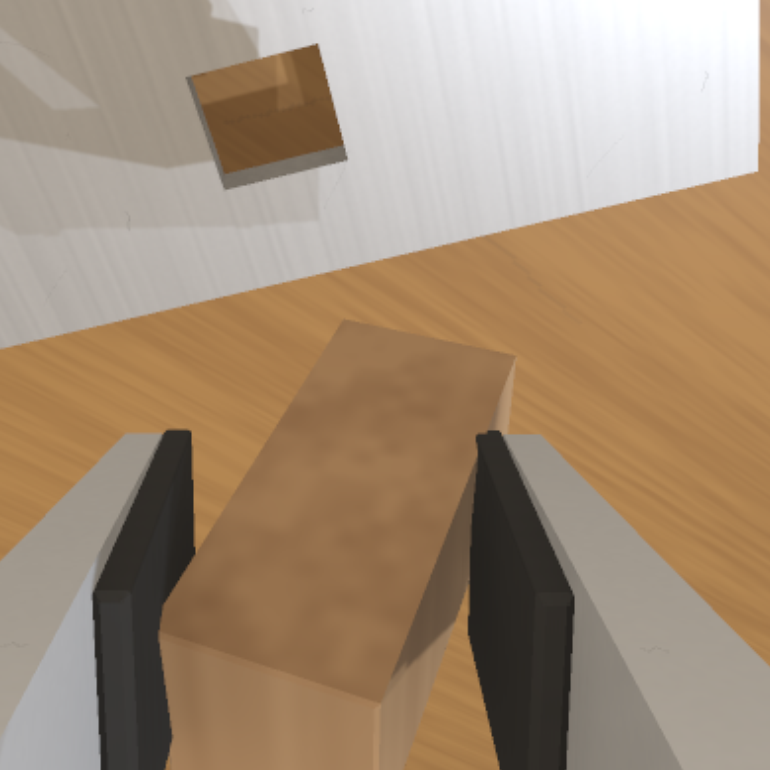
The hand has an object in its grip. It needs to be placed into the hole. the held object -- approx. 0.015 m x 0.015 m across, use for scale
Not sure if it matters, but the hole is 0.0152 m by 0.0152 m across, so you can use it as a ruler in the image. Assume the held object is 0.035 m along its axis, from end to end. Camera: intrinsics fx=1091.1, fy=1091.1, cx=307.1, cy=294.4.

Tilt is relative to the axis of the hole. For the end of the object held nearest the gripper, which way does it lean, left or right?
left
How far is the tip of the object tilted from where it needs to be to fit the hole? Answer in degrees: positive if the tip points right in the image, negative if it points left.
+24°
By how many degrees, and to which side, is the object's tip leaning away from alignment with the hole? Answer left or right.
24 degrees, right
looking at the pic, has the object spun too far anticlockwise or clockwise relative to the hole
clockwise
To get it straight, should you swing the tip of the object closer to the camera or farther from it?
closer
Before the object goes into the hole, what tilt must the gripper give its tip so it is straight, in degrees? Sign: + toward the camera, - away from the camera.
+5°
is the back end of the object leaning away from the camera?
no
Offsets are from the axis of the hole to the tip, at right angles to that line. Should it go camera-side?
Yes.
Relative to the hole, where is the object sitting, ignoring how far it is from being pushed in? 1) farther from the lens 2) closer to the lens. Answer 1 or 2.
1
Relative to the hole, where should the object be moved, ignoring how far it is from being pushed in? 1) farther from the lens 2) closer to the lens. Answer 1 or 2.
2
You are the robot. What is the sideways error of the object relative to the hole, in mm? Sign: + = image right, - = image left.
+11.4 mm
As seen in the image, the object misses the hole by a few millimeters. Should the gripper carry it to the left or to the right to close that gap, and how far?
To the left, 11.4 mm
